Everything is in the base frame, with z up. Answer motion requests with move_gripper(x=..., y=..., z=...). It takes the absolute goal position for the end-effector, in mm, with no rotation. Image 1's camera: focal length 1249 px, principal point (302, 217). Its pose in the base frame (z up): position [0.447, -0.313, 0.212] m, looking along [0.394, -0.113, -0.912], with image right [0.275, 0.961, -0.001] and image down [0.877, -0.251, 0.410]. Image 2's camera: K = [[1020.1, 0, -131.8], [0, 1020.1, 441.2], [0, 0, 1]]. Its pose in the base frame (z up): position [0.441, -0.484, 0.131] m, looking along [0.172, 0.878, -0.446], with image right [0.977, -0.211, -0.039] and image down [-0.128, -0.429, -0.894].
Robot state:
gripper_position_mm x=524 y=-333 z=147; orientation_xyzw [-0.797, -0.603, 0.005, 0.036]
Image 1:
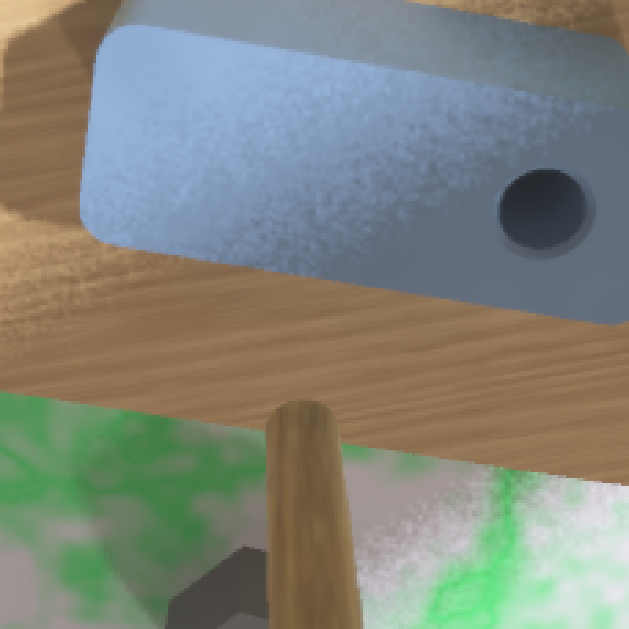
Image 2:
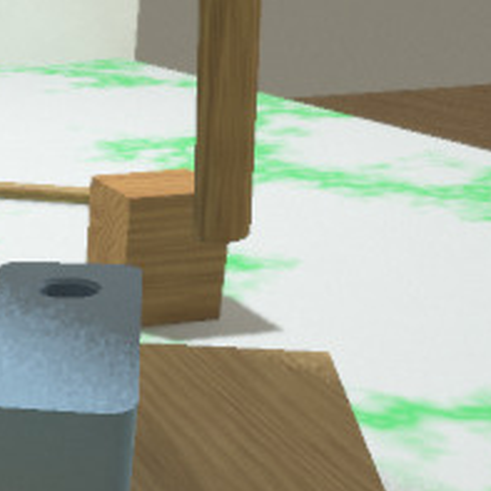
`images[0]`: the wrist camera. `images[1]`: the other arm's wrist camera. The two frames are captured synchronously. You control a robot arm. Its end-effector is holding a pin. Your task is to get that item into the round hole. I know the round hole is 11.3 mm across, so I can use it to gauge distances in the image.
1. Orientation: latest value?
[-0.797, -0.603, 0.005, 0.036]

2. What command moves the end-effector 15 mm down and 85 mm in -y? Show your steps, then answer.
Now at x=524 y=-333 z=147
Move by x=0 y=-85 z=-15
x: 524 + 0 = 524
y: -333 - 85 = -418
z: 147 - 15 = 132
So: move_gripper(x=524, y=-418, z=132)
